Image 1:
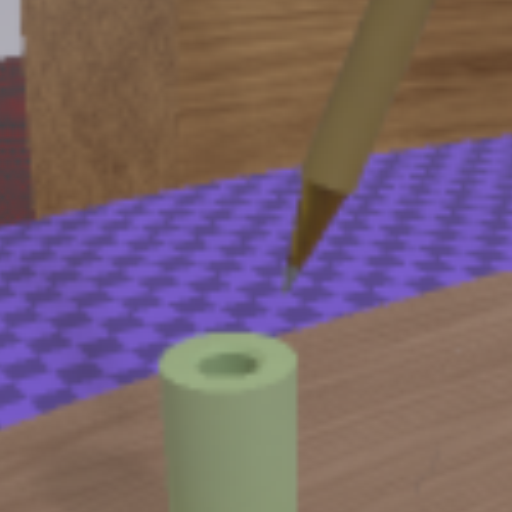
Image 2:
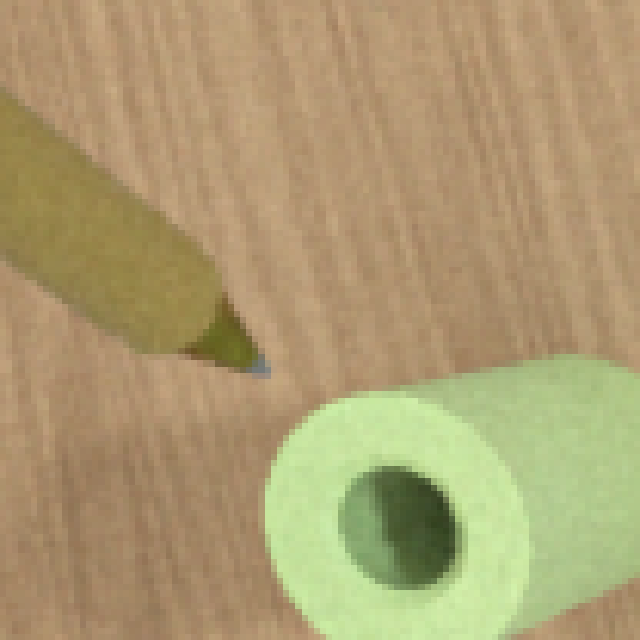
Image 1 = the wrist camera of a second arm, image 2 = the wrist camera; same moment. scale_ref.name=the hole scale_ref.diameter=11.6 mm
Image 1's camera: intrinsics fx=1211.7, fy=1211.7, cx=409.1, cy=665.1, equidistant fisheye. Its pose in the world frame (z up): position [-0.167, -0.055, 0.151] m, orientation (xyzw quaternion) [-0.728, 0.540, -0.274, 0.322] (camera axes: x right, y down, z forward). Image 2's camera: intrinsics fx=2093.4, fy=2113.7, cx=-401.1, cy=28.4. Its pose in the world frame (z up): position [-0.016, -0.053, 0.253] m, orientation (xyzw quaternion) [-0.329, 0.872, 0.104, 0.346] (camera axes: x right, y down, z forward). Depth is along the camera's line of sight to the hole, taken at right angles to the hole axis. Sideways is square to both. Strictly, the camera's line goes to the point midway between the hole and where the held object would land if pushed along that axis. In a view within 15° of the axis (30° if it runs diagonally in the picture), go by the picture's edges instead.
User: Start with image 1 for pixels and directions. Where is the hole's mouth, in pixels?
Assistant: (228, 360)
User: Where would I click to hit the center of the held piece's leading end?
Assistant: (284, 293)
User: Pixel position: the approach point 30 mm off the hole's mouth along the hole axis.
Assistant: (224, 205)
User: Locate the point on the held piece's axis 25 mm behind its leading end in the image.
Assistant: (331, 172)
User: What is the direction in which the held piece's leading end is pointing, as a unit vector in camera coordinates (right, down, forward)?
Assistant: [-0.37, 0.80, 0.47]
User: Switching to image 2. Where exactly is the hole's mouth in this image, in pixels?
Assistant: (391, 530)
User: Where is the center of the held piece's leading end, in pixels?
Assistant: (266, 372)
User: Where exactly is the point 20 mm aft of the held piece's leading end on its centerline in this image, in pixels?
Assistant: (175, 304)
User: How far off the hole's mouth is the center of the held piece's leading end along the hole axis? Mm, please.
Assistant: 7.6 mm
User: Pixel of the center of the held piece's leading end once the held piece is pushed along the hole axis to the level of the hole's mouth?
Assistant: (300, 366)
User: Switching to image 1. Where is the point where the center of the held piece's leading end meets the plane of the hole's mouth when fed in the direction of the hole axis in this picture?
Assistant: (284, 329)
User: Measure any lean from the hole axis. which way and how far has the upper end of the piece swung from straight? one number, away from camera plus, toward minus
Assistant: +7°
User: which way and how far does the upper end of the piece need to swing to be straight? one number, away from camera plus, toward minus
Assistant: -7°
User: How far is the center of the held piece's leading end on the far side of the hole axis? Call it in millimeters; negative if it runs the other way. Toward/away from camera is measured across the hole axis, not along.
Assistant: 13.3
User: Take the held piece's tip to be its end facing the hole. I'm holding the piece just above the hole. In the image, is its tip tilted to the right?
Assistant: No
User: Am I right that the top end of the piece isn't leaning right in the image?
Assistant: No
